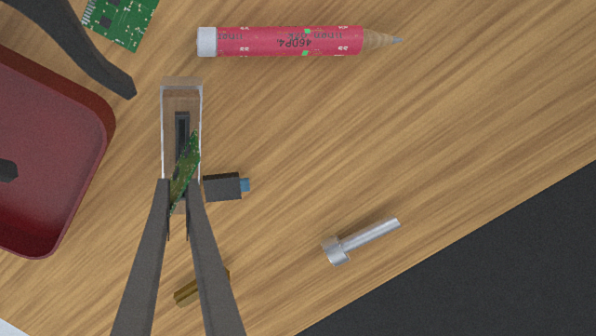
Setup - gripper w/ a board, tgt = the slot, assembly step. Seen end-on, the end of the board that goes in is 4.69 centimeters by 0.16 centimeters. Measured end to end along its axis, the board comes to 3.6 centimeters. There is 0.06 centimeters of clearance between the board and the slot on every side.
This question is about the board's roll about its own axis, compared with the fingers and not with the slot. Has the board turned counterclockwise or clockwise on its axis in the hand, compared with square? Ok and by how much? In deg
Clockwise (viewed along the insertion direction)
Clockwise, 24 deg
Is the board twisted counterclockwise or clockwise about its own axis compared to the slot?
Clockwise
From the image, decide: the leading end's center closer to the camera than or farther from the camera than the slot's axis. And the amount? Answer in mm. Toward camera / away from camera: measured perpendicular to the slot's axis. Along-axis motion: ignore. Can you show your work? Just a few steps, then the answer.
Leading end at [177, 164], slot at [182, 160]
Gap along the axis ≈ 2.3 mm
Pushed straight in, it lands at [177, 162]
Its miss has a component of 1.9 px farther from the camera
Scale that way ≈ 1.6 px/mm
Offset = 1.9 / 1.6 = 1.2 mm
=> Farther, 1.2 mm
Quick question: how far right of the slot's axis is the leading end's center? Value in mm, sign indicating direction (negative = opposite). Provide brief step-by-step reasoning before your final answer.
Leading end at [177, 164], slot at [182, 160]
Gap along the axis ≈ 2.3 mm
Pushed straight in, it lands at [177, 162]
Its miss has a component of 5.1 px left
Scale that way ≈ 1.8 px/mm
Offset = 5.1 / 1.8 = 2.8 mm
=> -2.8
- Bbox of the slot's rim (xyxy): [179, 120, 185, 197]
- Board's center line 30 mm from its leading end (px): [177, 194]
